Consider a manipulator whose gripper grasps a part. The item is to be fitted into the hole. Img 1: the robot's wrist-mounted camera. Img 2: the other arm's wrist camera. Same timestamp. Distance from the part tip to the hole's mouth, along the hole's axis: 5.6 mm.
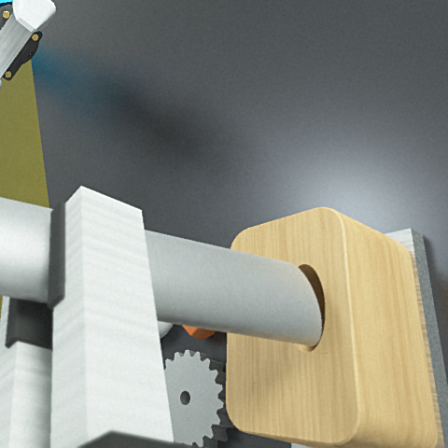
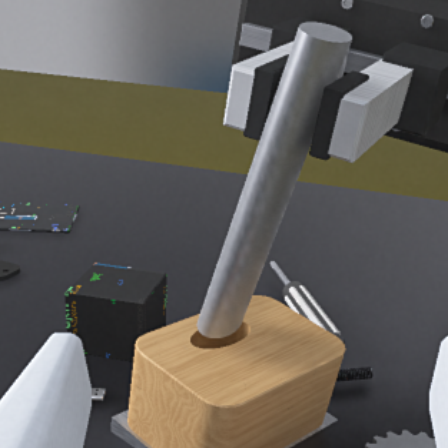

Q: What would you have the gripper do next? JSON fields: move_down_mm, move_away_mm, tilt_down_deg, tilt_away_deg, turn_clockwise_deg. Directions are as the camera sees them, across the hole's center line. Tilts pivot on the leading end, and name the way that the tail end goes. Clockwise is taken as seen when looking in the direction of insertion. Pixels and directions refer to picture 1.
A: {"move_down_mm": 0.6, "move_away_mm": 1.4, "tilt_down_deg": -7, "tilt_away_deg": -4, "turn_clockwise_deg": 20}
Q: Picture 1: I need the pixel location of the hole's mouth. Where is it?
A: (304, 306)
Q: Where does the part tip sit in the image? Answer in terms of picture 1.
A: (297, 301)
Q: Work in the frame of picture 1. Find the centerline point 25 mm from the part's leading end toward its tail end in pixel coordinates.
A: (238, 290)
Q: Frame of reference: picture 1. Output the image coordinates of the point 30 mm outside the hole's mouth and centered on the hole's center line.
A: (242, 283)
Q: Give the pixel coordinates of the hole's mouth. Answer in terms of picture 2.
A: (221, 334)
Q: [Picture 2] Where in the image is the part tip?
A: (220, 320)
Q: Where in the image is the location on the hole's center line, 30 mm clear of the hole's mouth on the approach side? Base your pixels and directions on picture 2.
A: (233, 267)
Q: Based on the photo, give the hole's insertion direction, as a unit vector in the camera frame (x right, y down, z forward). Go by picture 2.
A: [-0.14, 0.79, 0.60]
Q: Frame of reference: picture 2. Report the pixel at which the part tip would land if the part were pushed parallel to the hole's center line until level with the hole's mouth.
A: (218, 332)
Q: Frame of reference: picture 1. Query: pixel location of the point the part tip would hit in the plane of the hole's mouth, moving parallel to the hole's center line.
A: (308, 306)
